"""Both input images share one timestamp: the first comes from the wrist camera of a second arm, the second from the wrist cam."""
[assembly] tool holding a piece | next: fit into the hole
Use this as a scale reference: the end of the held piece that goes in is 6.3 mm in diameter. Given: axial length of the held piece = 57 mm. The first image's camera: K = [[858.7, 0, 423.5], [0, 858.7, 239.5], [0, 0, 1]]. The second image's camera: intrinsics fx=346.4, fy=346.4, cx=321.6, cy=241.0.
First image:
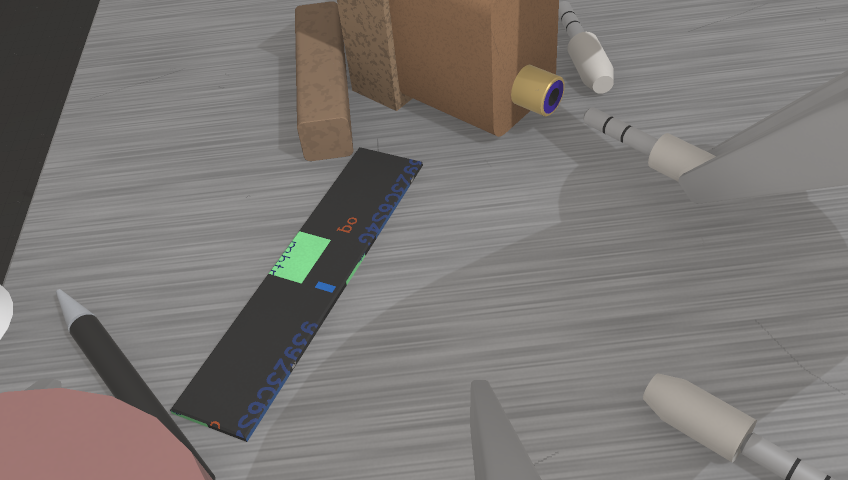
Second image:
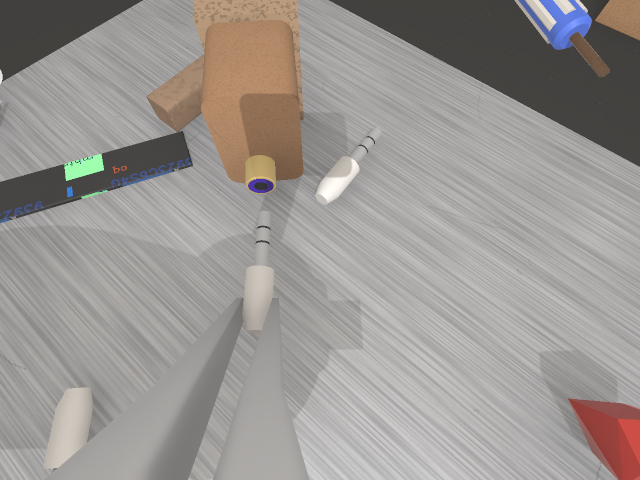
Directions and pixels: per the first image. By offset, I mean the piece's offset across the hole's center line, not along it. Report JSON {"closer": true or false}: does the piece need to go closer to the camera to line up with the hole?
{"closer": true}
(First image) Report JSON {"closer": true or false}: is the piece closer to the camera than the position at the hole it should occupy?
{"closer": false}
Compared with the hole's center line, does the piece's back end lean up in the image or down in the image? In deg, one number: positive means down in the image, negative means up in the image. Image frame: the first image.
4
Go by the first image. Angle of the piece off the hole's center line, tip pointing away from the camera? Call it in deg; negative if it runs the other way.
4
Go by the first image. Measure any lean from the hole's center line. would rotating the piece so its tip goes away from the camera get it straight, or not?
no
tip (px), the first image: (587, 114)
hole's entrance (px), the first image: (553, 97)
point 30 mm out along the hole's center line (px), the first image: (627, 127)
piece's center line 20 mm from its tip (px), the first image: (634, 138)
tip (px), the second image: (265, 212)
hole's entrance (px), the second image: (261, 186)
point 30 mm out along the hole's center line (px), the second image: (262, 241)
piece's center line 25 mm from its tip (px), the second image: (261, 260)
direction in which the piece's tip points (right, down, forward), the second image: [0.00, -0.91, 0.41]
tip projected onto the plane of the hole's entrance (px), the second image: (264, 189)
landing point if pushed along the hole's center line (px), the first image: (555, 101)
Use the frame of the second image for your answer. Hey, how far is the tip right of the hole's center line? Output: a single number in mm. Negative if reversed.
1.6
